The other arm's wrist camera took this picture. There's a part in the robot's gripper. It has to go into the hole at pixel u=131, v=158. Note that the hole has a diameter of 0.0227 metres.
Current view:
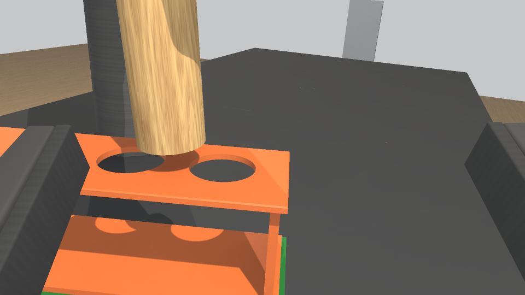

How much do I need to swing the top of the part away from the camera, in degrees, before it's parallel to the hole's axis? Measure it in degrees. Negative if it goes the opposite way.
0.1
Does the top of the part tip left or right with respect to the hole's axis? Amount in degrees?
4.0° left
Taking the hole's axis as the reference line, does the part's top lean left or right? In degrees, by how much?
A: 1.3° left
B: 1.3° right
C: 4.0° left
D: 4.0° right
C
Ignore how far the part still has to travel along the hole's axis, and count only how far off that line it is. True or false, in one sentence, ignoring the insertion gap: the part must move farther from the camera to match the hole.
True, it must move farther from the camera.
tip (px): (171, 141)
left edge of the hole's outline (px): (96, 160)
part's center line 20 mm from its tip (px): (165, 82)
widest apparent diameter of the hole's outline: 69 px
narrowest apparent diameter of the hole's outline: 26 px
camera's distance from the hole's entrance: 14.3 cm
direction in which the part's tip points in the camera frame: [0.01, 0.92, 0.39]
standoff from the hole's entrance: 8.1 mm
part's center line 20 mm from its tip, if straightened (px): (170, 82)
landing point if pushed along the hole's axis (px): (172, 163)
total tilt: 4.0°
